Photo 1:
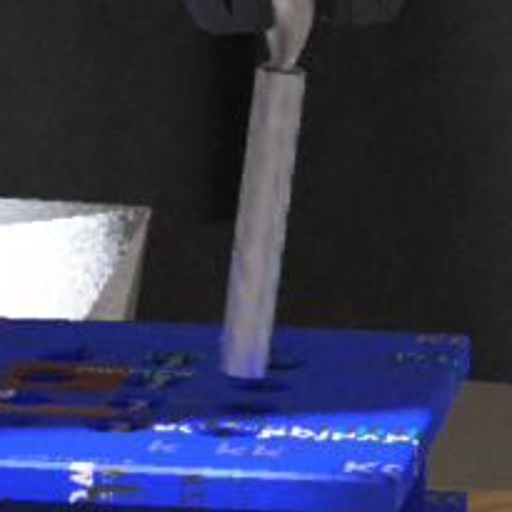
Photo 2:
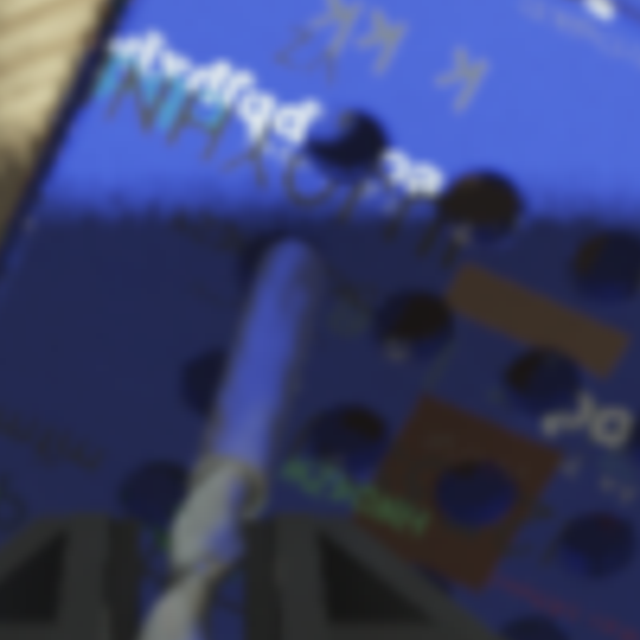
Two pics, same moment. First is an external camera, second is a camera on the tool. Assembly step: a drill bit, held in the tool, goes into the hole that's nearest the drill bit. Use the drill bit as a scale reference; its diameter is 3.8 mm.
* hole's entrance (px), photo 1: (243, 406)
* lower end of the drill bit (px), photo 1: (241, 378)
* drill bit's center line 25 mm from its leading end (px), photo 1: (282, 61)
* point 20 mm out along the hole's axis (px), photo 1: (247, 154)
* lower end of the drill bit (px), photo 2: (293, 268)
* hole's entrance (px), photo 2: (281, 271)
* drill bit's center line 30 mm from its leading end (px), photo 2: (209, 553)
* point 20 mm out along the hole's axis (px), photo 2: (275, 446)
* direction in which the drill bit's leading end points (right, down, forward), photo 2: [0.17, -0.57, 0.80]
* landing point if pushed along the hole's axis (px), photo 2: (294, 247)
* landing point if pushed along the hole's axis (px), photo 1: (240, 411)
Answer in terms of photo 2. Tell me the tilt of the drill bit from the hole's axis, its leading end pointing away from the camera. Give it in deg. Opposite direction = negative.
0
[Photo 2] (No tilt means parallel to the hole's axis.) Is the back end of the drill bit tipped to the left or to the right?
left
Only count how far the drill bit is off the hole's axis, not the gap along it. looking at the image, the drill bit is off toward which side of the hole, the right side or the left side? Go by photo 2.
the right side
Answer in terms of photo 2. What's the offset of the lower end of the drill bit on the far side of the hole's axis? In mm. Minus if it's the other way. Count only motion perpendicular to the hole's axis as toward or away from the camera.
-2
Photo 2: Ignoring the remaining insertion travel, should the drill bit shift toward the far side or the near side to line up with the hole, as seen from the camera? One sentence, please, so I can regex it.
It should shift toward the far side.
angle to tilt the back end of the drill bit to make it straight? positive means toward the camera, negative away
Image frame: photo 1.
+2°
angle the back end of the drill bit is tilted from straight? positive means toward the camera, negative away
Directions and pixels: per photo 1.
-2°
